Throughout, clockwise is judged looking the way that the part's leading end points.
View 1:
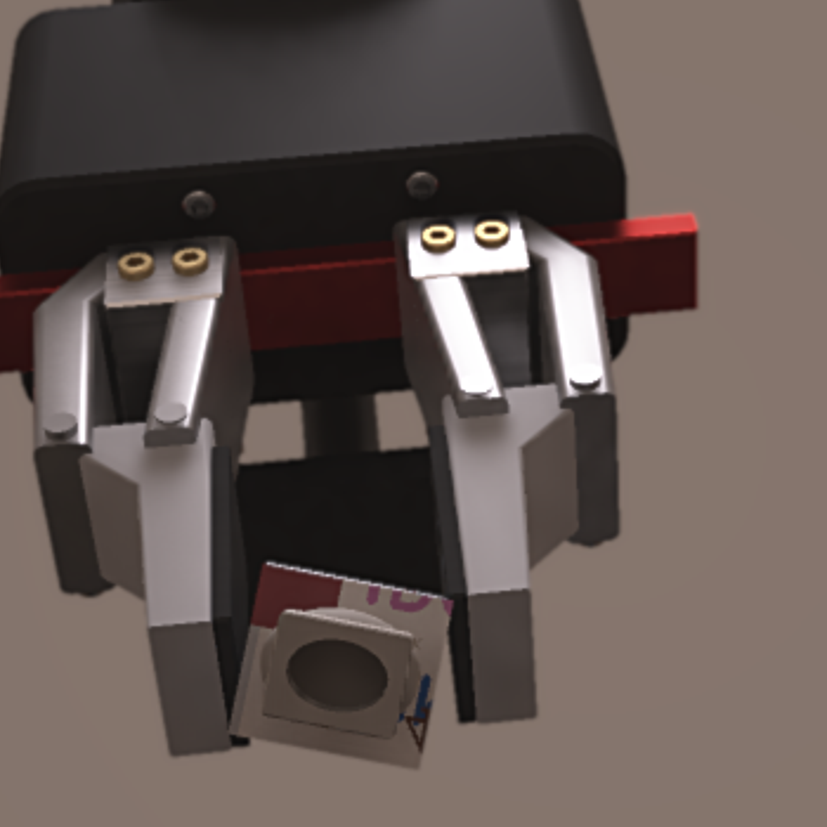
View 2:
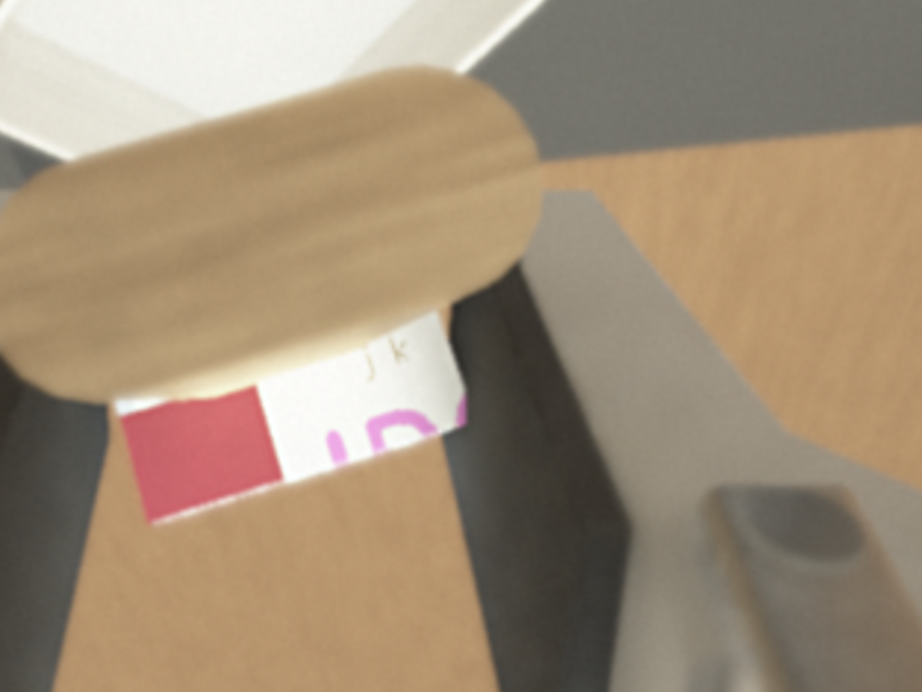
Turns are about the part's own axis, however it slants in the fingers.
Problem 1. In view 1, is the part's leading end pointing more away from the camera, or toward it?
toward

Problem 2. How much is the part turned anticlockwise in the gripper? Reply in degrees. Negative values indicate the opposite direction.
17

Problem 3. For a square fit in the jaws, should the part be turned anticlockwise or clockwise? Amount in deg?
17° clockwise
